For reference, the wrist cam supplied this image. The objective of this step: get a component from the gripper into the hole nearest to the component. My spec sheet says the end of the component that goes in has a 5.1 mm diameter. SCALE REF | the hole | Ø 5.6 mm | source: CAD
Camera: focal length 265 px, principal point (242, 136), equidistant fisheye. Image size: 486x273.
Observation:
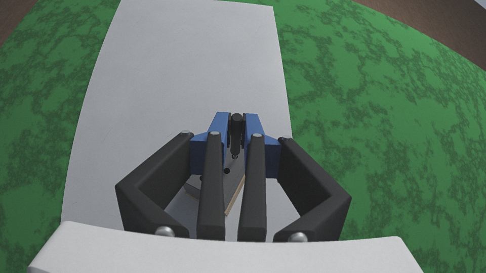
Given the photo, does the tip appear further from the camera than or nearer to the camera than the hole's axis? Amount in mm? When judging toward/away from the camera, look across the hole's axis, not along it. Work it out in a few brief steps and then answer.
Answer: Tip at (234, 160), hole at (234, 156)
Gap along the axis ≈ 0.2 mm
Pushed straight in, it lands at (234, 160)
Its miss has a component of 3.7 px nearer to the camera
Scale that way ≈ 1.04 px/mm
Offset = 3.7 / 1.04 = 3.6 mm
Answer: nearer, 3.6 mm
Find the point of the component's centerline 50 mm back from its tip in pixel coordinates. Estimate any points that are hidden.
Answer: (236, 132)
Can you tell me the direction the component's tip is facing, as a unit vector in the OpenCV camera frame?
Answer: [-0.05, 0.47, 0.88]
